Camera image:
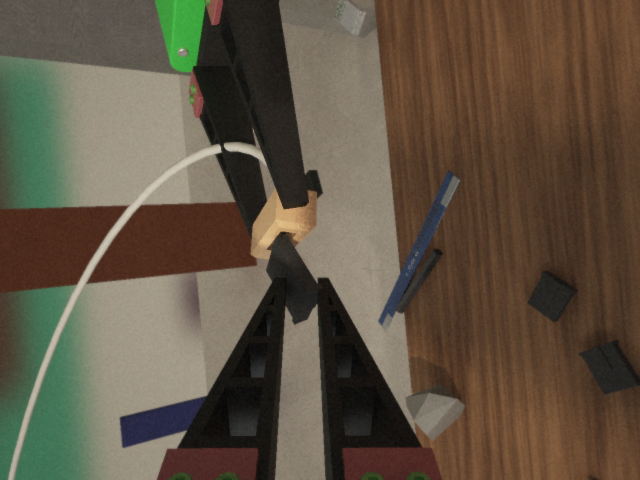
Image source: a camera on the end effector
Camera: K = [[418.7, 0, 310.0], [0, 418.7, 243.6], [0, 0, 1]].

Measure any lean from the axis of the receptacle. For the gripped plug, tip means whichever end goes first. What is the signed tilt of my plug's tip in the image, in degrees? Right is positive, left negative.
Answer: -29.2°
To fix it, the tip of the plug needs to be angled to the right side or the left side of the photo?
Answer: It needs to be angled to the right side.
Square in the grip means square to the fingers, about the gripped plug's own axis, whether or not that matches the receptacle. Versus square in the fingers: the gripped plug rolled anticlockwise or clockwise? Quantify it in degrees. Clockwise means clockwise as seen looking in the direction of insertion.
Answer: Clockwise, 14.4°
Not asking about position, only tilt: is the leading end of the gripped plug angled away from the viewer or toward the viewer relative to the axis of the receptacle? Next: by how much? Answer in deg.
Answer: Away, 13.6°
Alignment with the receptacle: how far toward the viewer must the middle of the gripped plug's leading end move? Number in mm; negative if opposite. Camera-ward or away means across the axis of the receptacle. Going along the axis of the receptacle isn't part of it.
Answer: +1
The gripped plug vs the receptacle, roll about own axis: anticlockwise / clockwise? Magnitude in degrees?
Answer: Anticlockwise, 1.8°
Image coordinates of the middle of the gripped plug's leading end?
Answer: (275, 253)
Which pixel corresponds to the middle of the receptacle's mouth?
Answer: (280, 242)
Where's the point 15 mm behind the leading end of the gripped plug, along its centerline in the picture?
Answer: (294, 283)
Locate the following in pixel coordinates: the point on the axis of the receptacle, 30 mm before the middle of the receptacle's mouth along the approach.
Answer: (276, 318)
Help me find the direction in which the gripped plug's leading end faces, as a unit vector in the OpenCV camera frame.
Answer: [-0.49, -0.75, 0.46]
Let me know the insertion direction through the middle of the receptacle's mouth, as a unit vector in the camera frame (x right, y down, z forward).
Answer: [0.02, -0.93, 0.36]
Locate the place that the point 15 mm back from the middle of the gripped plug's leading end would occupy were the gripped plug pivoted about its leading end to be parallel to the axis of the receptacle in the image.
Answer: (273, 291)
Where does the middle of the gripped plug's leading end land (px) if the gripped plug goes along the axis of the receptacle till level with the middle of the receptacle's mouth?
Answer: (276, 243)
